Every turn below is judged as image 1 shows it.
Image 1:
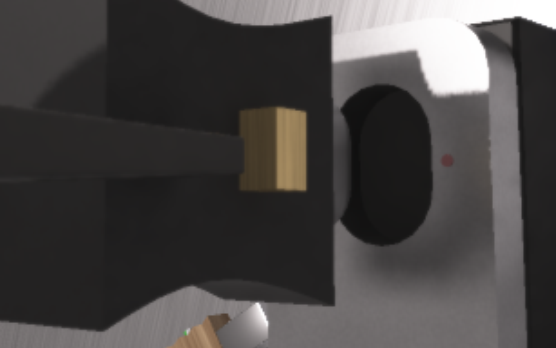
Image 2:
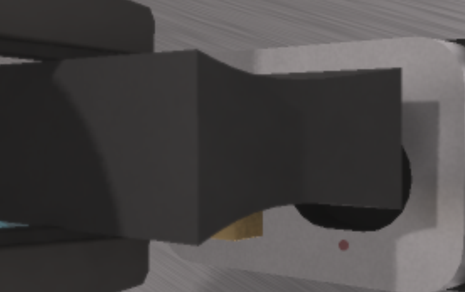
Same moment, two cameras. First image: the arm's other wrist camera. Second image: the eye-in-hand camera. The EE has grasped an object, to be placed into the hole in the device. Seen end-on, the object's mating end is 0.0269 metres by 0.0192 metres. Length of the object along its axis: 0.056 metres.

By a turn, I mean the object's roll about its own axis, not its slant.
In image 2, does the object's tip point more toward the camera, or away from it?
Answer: Away

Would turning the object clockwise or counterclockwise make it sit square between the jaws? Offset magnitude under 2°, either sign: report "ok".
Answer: ok
